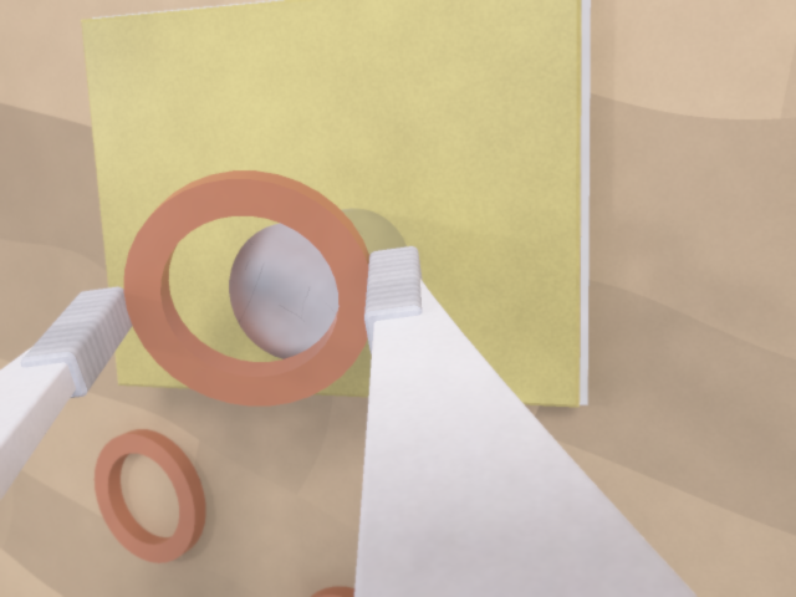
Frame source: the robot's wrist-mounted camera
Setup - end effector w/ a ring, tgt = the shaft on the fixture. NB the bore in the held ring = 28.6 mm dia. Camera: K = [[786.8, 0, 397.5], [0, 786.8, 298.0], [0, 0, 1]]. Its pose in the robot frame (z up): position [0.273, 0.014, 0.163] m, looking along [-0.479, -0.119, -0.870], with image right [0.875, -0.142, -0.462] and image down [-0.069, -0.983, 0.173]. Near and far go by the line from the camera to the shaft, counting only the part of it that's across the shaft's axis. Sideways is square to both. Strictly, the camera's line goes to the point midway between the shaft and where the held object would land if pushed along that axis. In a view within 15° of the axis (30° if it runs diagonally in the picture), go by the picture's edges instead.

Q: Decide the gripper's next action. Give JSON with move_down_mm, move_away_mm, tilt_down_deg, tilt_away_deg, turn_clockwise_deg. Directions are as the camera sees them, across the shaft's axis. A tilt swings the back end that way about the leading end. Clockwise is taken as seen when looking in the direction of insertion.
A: {"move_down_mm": 3.3, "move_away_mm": -2.6, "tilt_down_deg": -19, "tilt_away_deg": 8, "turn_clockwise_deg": 0}
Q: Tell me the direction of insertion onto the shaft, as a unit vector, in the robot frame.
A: [-0.21, 0.03, -0.98]
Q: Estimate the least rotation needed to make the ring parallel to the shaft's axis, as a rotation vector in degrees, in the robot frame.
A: [-16, -12, 3]
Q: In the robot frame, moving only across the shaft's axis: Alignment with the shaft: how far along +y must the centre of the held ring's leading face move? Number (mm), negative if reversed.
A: -2.6
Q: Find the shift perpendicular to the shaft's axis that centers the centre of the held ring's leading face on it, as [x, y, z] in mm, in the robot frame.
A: [3.3, -2.6, -0.8]
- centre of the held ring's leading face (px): (255,287)
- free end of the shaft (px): (292,293)
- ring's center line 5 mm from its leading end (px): (249,300)
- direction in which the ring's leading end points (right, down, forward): [0.00, -0.42, 0.91]
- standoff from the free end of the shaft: 7.2 mm
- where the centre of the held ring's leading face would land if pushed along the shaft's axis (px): (272,280)
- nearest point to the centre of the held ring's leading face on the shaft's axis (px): (276,300)
